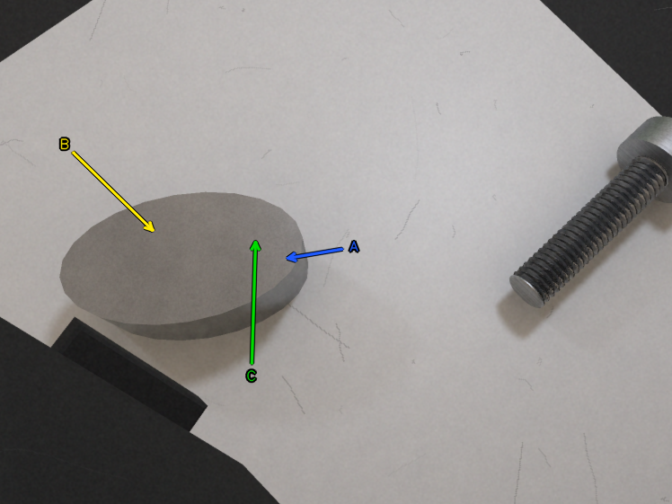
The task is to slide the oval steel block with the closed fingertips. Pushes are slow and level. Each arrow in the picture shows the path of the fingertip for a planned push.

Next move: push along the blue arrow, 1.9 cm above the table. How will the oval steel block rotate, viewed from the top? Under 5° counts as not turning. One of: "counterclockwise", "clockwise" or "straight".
straight
